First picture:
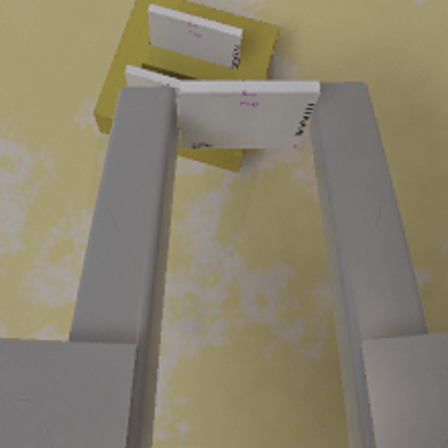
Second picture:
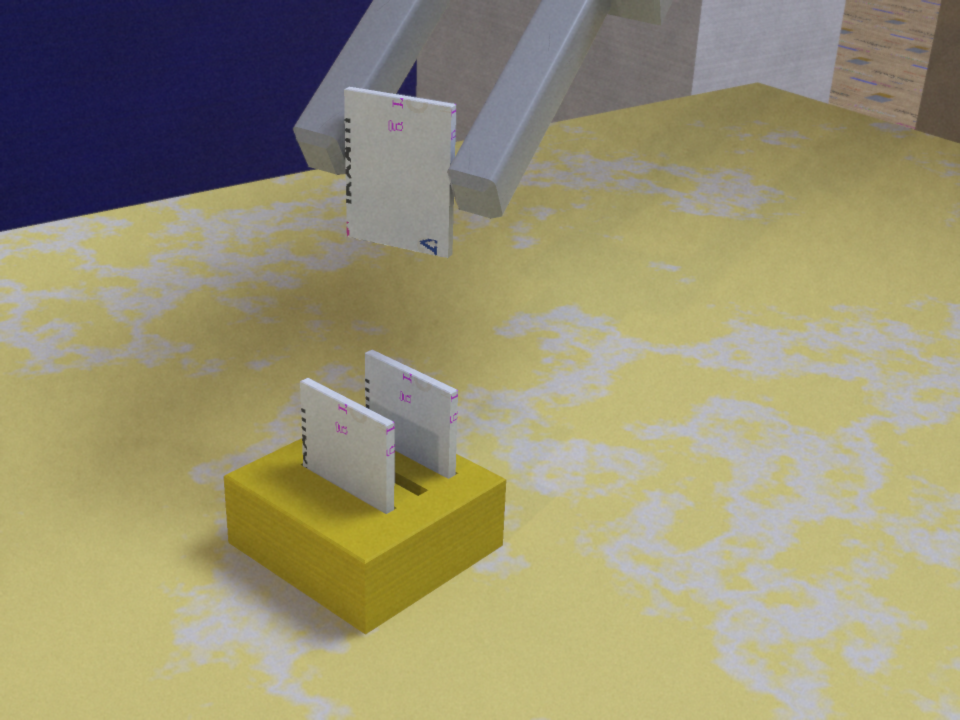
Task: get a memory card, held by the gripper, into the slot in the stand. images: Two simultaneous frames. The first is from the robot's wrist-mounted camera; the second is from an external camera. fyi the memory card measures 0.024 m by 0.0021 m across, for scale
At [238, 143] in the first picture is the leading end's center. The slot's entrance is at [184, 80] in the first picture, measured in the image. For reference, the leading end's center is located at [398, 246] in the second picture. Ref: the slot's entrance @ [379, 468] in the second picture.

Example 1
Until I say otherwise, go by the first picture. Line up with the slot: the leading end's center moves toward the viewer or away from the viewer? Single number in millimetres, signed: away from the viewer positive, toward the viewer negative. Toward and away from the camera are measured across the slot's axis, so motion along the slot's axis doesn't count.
+28
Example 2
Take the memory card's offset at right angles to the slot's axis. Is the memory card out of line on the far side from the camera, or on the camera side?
On the camera side, 28 mm.
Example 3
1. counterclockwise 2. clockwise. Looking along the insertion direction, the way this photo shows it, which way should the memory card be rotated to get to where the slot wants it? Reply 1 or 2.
2
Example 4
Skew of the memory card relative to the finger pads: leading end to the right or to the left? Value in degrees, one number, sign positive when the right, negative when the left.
-4
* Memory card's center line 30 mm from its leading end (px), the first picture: [249, 90]
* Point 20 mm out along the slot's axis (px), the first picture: [184, 48]
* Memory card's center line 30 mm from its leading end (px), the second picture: [399, 106]
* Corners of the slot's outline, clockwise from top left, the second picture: [332, 448], [342, 443], [428, 490], [418, 496]
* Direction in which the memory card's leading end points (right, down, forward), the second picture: [-0.03, 0.88, 0.47]
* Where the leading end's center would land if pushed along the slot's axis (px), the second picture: [398, 394]
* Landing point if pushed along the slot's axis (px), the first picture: [229, 186]
